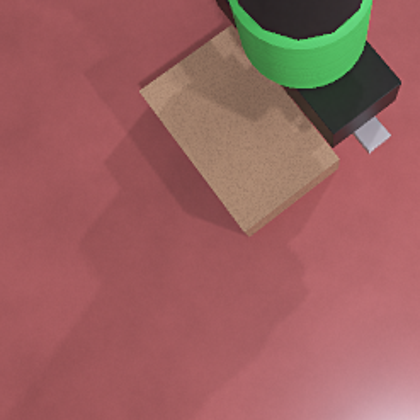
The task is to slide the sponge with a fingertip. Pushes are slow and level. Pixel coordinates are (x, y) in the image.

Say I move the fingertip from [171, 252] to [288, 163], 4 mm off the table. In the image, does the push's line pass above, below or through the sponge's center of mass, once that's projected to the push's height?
Below it

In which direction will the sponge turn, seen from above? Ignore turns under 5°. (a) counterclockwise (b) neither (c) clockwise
a
